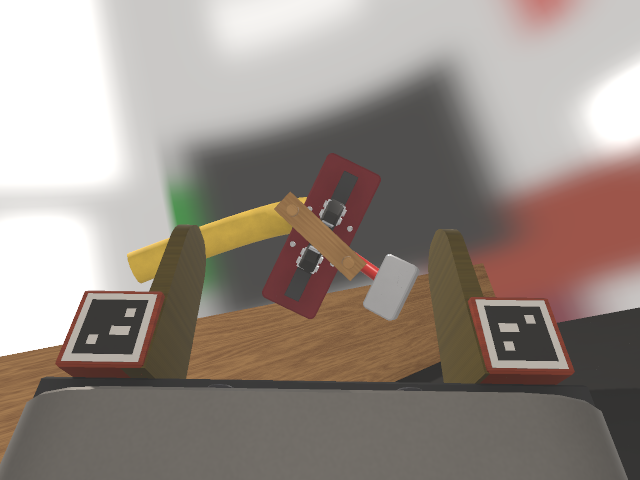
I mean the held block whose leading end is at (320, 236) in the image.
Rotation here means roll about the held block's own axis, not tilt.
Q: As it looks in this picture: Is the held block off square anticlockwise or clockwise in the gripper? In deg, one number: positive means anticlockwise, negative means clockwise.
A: -17
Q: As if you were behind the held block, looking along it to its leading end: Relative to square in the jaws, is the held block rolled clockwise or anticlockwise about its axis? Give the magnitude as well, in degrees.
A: 17 deg anticlockwise
